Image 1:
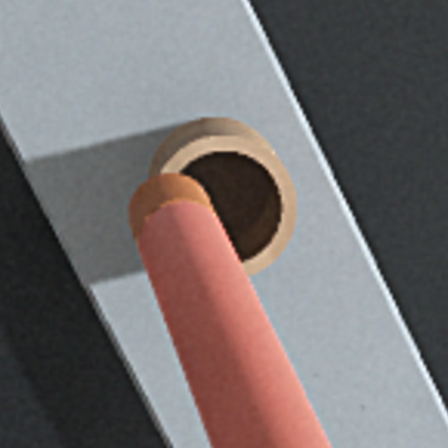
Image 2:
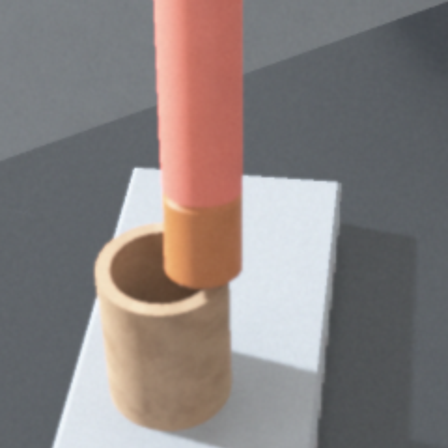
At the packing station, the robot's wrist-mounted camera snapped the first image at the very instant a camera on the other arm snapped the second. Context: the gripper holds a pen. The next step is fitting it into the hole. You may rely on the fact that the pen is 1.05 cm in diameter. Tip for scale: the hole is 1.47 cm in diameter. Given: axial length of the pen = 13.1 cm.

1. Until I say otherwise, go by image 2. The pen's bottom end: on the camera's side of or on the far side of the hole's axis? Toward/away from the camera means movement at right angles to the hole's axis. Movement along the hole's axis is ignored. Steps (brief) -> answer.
Leading end at (204, 272), hole at (162, 267)
Gap along the axis ≈ 2.8 mm
Pushed straight in, it lands at (204, 287)
Its miss has a component of 22.5 px towards the camera
Scale that way ≈ 5.05 px/mm
Offset = 22.5 / 5.05 = 4.5 mm
Final answer: camera's side
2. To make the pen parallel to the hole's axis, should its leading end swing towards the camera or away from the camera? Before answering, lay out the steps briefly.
If it were straight, the pen would be seen about 46° from end-on
It's seen about 57° from end-on
Its back end leans 57 - 46 = 11° away from the camera, so its leading end points towards the camera
Final answer: away
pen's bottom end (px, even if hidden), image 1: (168, 210)
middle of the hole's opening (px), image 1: (224, 208)
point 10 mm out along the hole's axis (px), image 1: (228, 219)
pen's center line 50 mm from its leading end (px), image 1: (228, 350)
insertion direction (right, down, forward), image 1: [-0.11, -0.23, 0.97]
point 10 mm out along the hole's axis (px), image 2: (158, 212)
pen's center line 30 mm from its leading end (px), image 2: (200, 66)
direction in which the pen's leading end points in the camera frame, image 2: [0.00, 0.84, 0.54]
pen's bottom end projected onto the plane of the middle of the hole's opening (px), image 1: (167, 208)
